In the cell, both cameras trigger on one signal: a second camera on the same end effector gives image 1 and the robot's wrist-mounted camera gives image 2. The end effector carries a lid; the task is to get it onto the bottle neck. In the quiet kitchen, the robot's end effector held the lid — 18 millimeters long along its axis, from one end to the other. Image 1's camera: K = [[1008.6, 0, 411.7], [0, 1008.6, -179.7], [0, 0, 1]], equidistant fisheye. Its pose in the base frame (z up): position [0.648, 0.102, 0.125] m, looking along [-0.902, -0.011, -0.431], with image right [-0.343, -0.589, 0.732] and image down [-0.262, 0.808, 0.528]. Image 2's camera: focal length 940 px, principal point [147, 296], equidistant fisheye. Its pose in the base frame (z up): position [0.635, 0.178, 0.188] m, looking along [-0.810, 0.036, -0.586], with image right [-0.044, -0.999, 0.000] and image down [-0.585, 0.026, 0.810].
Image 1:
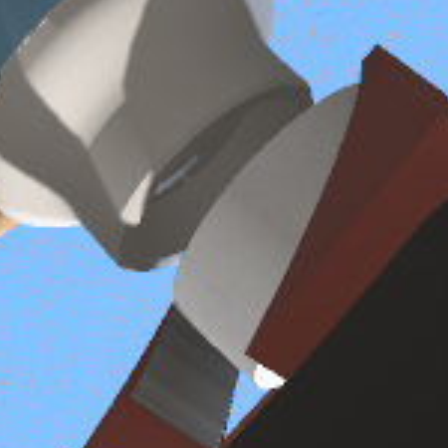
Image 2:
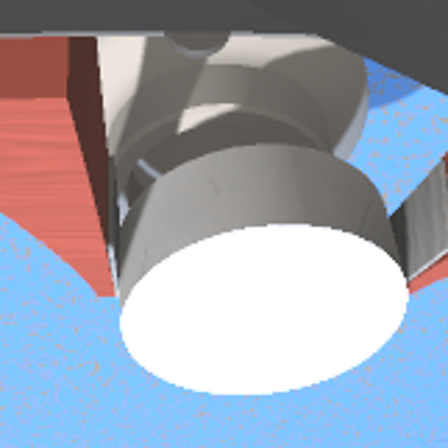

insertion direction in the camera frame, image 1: [-0.73, -0.53, 0.43]
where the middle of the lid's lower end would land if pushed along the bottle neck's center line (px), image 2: [250, 196]
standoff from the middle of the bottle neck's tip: 11.4 mm
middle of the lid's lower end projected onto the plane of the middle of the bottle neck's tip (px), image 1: [241, 158]

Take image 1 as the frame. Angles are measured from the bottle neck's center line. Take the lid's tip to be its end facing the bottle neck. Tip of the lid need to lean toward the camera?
Yes

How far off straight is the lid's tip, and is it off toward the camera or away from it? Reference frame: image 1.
2°, away from the camera
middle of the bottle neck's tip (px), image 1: [220, 182]
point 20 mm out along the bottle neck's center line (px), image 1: [302, 261]
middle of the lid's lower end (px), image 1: [287, 202]
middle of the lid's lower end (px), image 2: [254, 241]
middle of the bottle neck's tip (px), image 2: [222, 193]
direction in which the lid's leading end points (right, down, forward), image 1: [-0.76, -0.49, 0.44]

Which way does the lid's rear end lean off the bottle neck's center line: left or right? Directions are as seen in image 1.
right

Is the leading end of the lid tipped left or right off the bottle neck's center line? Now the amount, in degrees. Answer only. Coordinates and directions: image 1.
left, 2 degrees

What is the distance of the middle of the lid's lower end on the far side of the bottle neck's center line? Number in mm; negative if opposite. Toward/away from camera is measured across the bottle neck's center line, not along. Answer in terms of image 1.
-1.3

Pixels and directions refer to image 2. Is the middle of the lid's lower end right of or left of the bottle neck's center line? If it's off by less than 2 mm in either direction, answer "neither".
right

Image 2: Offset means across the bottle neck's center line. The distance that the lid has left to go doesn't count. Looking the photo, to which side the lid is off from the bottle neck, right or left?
Right
